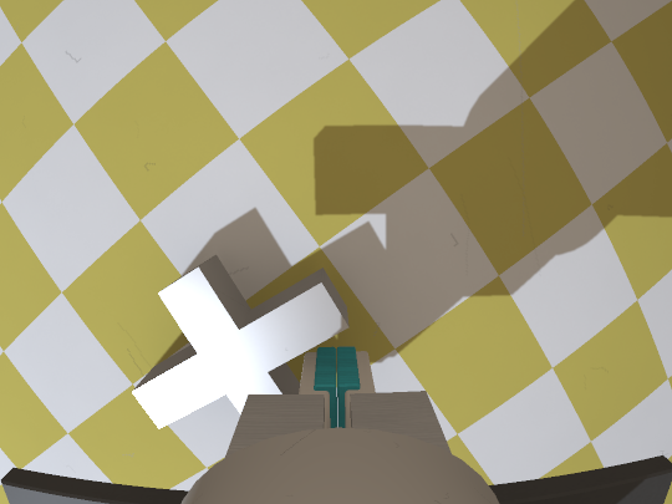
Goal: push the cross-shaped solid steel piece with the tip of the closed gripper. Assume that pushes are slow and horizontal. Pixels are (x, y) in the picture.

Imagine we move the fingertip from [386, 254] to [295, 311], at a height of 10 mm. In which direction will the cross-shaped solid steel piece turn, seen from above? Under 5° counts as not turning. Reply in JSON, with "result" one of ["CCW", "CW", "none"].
{"result": "none"}
